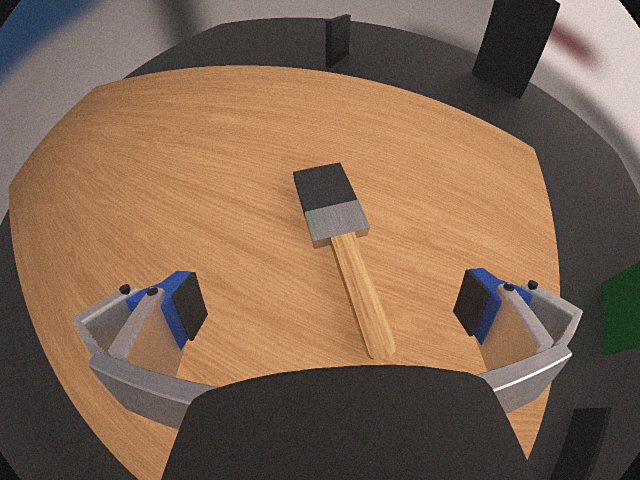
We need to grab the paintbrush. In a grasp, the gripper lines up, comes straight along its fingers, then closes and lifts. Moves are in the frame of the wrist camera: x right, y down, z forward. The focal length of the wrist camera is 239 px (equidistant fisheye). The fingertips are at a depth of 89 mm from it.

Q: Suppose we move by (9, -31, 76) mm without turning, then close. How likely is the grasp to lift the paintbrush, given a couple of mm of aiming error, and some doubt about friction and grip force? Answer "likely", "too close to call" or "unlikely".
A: too close to call
